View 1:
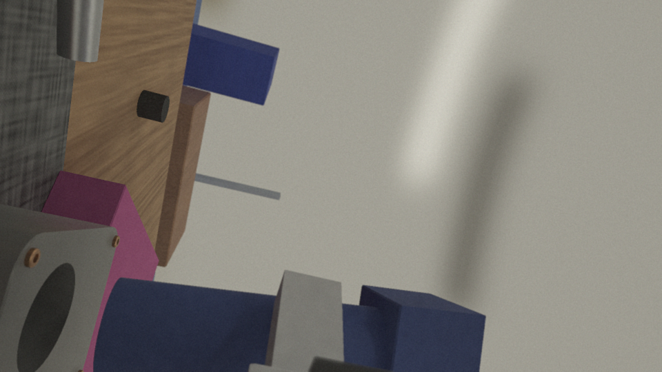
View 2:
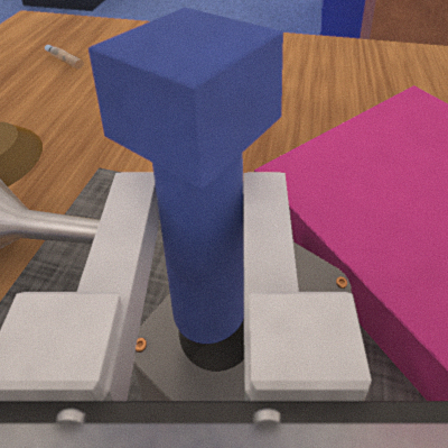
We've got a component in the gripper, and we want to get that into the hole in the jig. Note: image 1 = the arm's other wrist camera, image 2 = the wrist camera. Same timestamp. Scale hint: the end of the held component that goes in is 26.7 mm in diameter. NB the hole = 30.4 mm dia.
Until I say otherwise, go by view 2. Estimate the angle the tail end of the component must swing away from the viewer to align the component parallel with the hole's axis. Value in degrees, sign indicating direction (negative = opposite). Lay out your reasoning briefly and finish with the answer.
Leading end at (209, 304)
50 mm back along its center line: (201, 200)
If it were straight, that would be at (202, 210)
The difference has a component of 10.7 px away from the viewer
At about 2.62 px/mm, that's 10.7 / 2.62 = 4.1 mm
Its tail end leans asin(4.1 / 50) = 5° that way, so its leading end points toward the viewer
Answer: -5
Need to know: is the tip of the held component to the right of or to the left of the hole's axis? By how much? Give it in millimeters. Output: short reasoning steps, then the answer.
Leading end at (209, 304), hole at (218, 325)
Gap along the axis ≈ 16.6 mm
Pushed straight in, it lands at (211, 329)
Its miss has a component of 7.1 px to the left
Scale that way ≈ 2.63 px/mm
Offset = 7.1 / 2.63 = 2.7 mm
Answer: Left, 2.7 mm
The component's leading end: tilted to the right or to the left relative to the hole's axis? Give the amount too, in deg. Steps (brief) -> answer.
Leading end at (209, 304)
50 mm back along its center line: (201, 200)
If it were straight, that would be at (202, 210)
The difference has a component of 1.1 px to the left
At about 3.25 px/mm, that's 1.1 / 3.25 = 0.3 mm
Its tail end leans asin(0.3 / 50) = 0° that way
Answer: 0°
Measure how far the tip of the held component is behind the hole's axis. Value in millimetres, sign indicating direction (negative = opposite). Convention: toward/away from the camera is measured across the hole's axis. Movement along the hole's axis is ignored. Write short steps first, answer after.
View 2: leading end at (209, 304), hole at (218, 325)
View 1: leading end at (109, 325), hole at (49, 317)
Let g be the gap along the axis, d the offset away from view 2's camera, and s the offset to the right in view 2
s ≈ -2.7 mm
In view 2 it looks 6.6 mm out along the axis: 0.46 g + 0.89 d + 0.01 s = 6.6
In view 1 it looks 14.9 mm out along the axis: 0.95 g + 0.16 d + 0.27 s = 14.9
Solving: g = 16.6 mm, d = -1.2 mm
Answer: -1.2
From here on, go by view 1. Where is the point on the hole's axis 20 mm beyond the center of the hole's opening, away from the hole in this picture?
(124, 329)
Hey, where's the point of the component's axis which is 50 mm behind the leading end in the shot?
(286, 342)
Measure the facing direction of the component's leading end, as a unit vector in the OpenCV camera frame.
[-0.96, -0.17, -0.23]
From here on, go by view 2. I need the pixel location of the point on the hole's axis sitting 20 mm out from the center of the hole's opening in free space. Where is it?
(216, 295)
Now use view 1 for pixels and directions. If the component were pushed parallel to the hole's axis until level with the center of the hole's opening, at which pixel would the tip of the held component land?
(46, 315)
